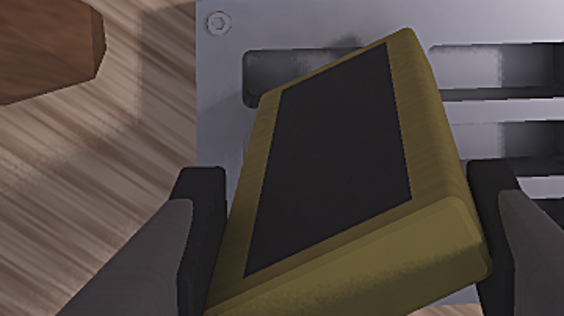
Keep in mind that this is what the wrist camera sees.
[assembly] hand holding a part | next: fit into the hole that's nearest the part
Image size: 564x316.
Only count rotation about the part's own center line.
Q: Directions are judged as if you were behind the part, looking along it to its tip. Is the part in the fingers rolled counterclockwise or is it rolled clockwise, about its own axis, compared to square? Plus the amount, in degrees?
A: Counterclockwise, 25.1°

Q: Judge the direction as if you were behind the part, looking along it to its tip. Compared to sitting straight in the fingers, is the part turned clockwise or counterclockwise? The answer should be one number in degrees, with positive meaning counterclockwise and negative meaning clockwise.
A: 25.1

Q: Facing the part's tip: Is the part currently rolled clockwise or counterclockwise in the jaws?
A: Clockwise
